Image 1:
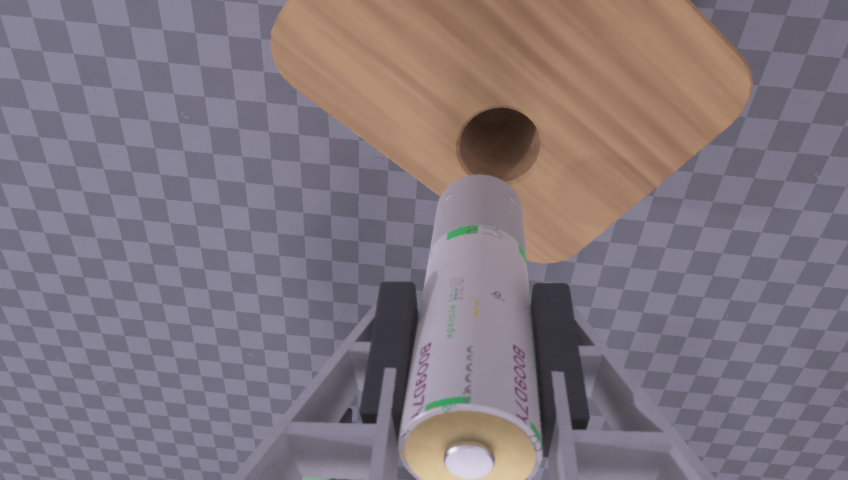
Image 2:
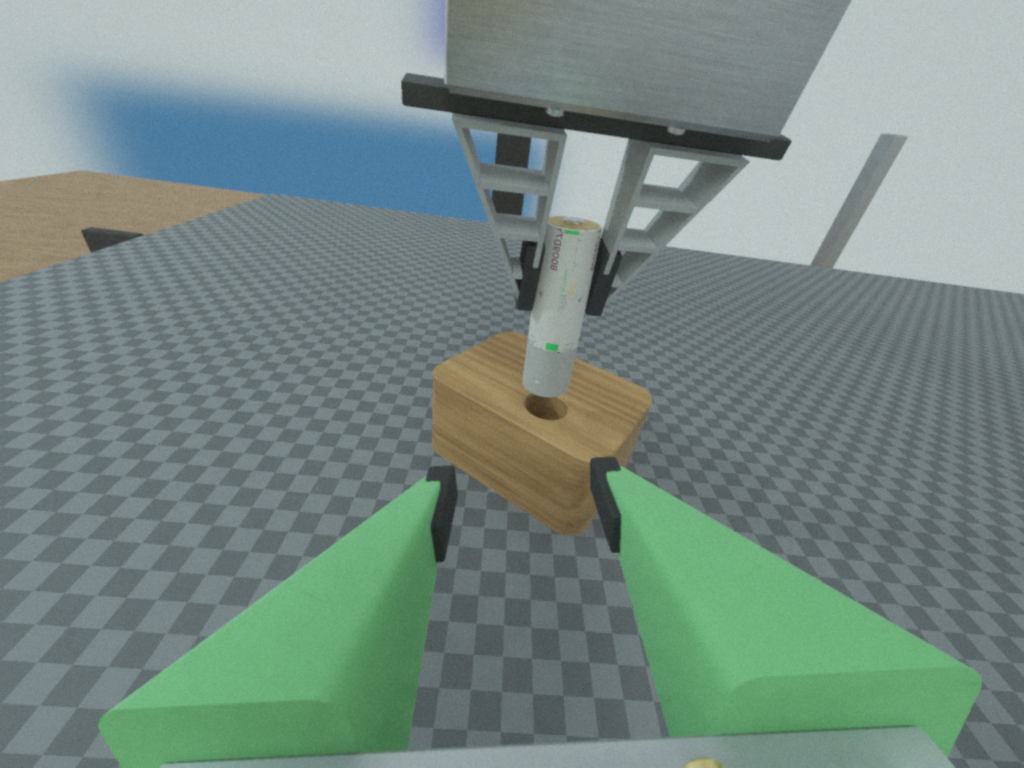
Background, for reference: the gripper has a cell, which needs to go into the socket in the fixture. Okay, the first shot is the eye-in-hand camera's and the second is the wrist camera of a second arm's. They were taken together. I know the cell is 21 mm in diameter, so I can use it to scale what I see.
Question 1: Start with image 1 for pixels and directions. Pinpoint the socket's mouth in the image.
(499, 147)
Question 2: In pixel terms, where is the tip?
(479, 212)
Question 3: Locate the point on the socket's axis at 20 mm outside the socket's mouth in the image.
(502, 182)
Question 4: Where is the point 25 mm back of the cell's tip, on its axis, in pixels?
(476, 271)
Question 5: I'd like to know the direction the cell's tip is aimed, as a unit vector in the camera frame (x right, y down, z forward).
[0.09, -0.54, 0.84]
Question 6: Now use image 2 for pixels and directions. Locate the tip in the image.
(545, 384)
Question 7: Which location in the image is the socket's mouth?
(546, 405)
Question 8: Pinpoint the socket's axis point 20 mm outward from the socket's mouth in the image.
(553, 371)
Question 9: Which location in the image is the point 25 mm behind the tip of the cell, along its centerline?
(553, 335)
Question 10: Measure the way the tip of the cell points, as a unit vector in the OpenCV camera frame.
[-0.10, 0.82, 0.56]
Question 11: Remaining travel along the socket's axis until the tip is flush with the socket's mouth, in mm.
18.7 mm
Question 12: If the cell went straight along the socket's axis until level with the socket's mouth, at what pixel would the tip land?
(538, 416)
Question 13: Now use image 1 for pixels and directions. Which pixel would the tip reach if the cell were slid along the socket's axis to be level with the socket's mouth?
(479, 177)
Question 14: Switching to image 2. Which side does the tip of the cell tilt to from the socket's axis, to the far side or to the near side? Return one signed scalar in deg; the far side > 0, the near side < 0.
0
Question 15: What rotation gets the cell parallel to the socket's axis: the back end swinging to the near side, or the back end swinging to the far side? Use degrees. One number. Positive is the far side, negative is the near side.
0
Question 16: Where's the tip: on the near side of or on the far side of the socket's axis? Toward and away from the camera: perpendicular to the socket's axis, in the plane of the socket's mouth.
Near side
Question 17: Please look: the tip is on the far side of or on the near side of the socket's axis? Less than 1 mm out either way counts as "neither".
Near side
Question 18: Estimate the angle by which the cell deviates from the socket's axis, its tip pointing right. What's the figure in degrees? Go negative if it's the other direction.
1
